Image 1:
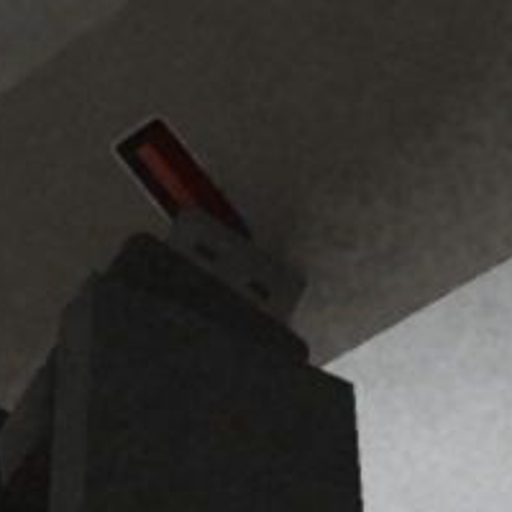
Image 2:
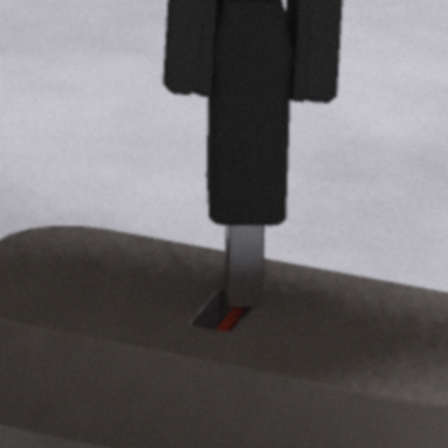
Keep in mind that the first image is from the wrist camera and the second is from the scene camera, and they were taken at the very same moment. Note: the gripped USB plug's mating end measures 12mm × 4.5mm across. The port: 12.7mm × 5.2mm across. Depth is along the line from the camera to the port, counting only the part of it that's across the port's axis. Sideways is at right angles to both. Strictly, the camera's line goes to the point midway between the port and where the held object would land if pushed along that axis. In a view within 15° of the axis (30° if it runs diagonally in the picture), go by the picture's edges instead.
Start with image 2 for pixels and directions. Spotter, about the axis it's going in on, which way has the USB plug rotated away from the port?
Counterclockwise
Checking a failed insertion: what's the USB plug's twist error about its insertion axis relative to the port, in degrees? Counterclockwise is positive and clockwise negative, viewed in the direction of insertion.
19°
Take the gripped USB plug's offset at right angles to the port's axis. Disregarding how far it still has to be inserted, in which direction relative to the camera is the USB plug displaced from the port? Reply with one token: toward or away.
away
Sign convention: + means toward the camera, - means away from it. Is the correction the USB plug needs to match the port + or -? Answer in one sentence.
The correction is +.
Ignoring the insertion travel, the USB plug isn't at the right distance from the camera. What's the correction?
Bring it closer to the camera.
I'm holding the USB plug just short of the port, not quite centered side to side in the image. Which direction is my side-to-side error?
Rightward.
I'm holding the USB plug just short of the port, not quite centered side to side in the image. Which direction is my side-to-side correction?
Leftward.
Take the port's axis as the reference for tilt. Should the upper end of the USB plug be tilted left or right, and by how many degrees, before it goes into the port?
Right, 3 degrees
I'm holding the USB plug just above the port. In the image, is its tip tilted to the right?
Yes
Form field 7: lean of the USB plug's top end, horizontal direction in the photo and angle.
Left, 3°
